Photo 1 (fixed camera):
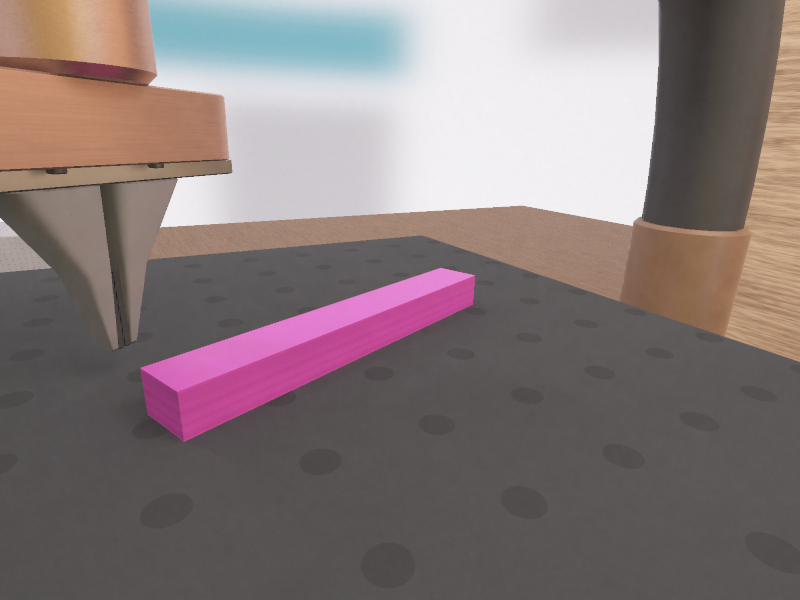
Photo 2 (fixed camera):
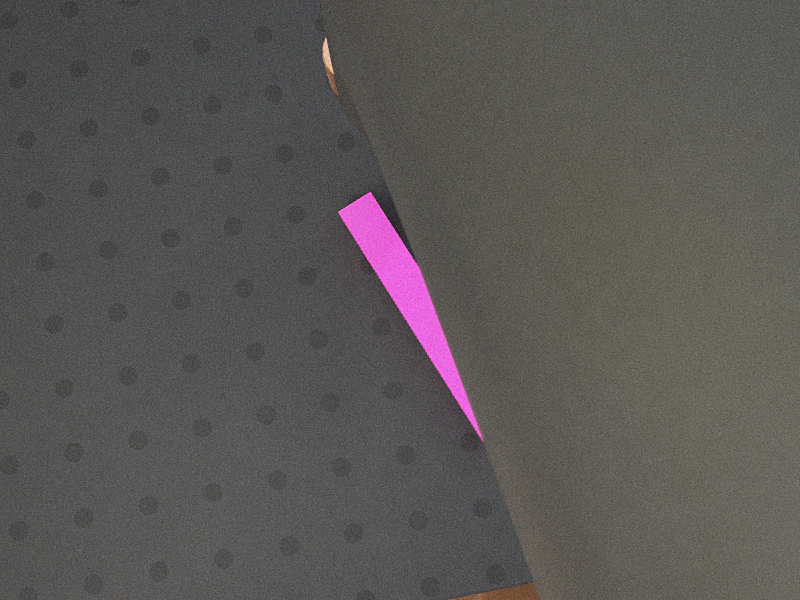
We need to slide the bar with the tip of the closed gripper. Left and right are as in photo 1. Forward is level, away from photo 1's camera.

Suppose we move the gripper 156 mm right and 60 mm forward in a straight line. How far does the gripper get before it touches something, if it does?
About 55 mm
